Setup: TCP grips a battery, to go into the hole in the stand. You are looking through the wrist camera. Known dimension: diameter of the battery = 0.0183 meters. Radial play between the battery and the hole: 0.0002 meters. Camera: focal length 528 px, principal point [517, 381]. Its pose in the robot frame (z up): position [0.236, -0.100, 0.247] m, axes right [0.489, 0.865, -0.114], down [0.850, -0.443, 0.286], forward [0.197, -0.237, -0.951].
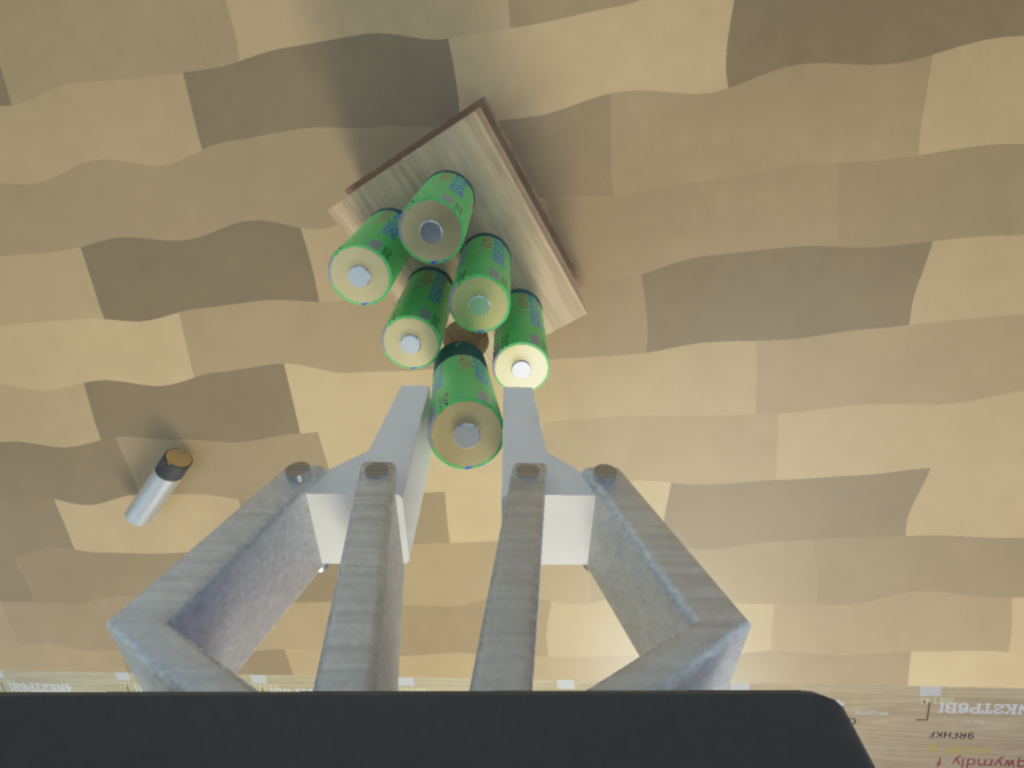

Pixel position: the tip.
[460, 366]
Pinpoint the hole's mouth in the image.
[465, 340]
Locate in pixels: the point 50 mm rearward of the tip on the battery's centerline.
[464, 413]
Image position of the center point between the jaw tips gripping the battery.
[467, 416]
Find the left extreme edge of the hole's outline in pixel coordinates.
[442, 336]
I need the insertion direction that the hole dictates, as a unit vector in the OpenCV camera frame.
[-0.01, -0.49, 0.87]
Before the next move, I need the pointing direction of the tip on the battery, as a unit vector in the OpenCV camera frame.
[-0.13, -0.28, 0.95]
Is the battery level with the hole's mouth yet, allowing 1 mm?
No
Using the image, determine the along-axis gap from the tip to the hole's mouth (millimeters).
29 mm
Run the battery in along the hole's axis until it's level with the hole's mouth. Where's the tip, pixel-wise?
[466, 332]
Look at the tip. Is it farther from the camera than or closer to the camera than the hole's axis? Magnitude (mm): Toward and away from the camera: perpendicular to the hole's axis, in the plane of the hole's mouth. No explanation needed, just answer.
Closer, 4 mm
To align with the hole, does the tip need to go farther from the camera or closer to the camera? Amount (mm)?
Farther, 4 mm
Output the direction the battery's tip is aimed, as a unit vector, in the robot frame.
[-0.11, -0.21, -0.97]
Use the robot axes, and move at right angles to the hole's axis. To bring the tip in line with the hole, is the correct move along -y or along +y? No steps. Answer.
-y
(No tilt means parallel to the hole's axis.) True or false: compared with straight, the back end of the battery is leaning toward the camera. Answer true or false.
true
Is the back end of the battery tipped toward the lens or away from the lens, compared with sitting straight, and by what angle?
Toward the lens, 14°
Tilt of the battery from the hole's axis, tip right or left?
Left
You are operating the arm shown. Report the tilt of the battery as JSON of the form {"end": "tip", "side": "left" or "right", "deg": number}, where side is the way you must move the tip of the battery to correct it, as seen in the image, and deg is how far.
{"end": "tip", "side": "right", "deg": 4}
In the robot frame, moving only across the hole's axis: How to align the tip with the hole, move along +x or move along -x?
+x
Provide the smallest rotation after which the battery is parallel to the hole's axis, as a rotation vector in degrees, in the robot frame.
[12, 8, -3]
